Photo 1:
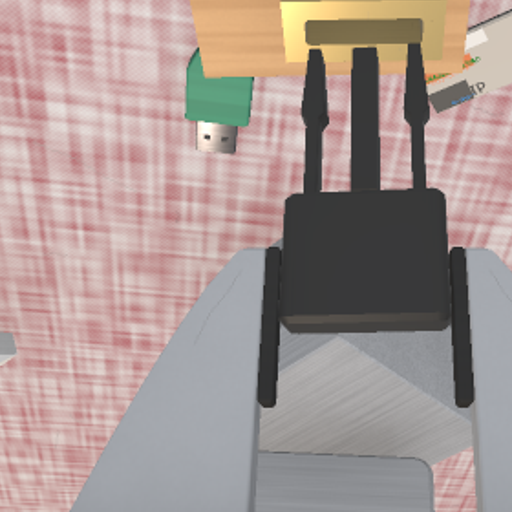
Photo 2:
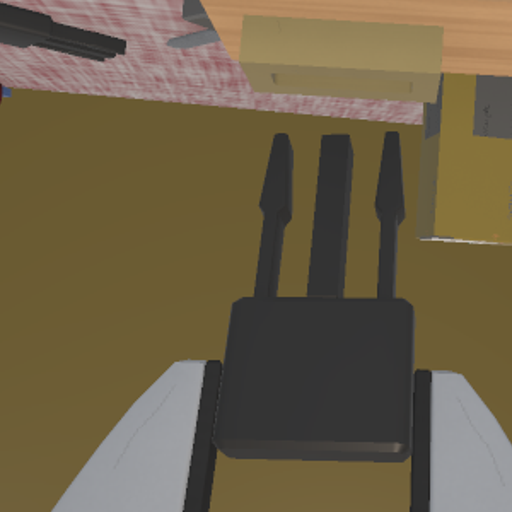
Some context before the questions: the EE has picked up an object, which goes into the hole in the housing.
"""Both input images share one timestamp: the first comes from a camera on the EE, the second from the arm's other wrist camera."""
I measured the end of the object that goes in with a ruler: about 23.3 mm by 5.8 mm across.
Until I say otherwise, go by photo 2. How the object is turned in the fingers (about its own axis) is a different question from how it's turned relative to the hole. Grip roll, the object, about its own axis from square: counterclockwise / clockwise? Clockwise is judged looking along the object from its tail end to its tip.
counterclockwise

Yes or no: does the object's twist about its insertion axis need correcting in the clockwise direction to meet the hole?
Yes

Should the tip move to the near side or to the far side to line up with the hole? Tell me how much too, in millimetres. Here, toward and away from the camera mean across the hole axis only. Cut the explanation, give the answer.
near side, 2 mm

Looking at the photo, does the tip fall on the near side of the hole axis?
no

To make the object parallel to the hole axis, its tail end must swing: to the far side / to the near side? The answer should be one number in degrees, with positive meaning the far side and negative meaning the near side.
18.6
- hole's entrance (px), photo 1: (364, 32)
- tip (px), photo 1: (365, 54)
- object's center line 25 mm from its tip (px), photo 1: (365, 173)
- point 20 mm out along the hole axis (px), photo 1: (366, 96)
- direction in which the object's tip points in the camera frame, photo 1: [0.00, -0.89, 0.46]
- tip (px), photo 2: (338, 142)
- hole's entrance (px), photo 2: (342, 83)
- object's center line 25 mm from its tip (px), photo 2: (327, 277)
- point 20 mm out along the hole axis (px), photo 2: (333, 199)
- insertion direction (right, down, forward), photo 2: [0.06, -0.99, 0.16]
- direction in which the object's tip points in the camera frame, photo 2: [0.04, -0.88, 0.46]
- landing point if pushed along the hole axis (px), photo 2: (342, 87)
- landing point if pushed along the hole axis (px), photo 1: (364, 24)

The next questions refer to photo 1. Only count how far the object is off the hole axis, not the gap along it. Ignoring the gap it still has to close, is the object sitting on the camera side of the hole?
Yes
